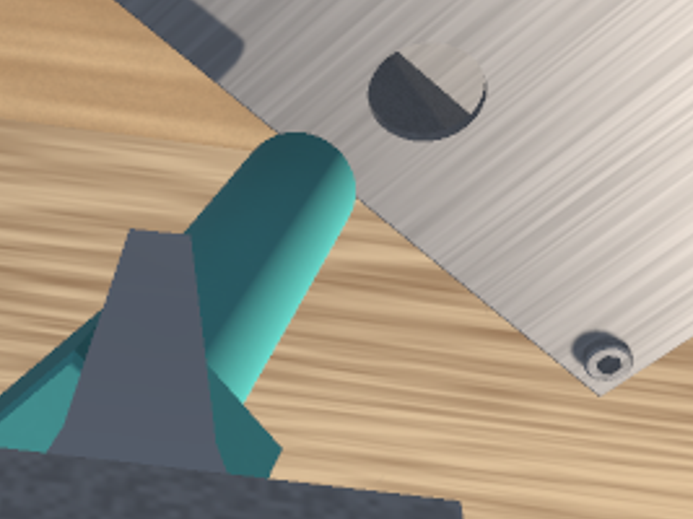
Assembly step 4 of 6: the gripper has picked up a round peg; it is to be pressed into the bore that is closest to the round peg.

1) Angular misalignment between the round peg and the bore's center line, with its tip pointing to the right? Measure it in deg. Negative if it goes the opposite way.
10
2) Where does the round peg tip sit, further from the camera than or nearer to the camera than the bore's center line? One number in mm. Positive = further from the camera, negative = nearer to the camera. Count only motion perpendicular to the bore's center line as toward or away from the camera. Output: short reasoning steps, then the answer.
Tip at (297, 188), bore at (426, 93)
Gap along the axis ≈ 11.3 mm
Pushed straight in, it lands at (295, 135)
Its miss has a component of 27.1 px further from the camera
Scale that way ≈ 6.83 px/mm
Offset = 27.1 / 6.83 = 4.0 mm
So: 4.0
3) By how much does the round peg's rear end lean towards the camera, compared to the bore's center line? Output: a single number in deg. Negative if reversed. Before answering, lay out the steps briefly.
Tip at (297, 188)
30 mm back along its center line: (242, 267)
If it were straight, that would be at (307, 354)
The difference has a component of 78.2 px nearer to the camera
At about 7.57 px/mm, that's 78.2 / 7.57 = 10.3 mm
Its rear end leans asin(10.3 / 30) = 20° that way, so its tip points further from the camera
So: 20
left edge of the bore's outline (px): (367, 99)
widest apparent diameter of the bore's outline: 119 px
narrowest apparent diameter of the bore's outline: 98 px
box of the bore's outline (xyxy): [368, 43, 486, 141]
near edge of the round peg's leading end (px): (294, 132)
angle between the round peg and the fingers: 16°
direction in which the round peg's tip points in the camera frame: [0.32, -0.24, 0.91]
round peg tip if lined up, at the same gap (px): (436, 145)
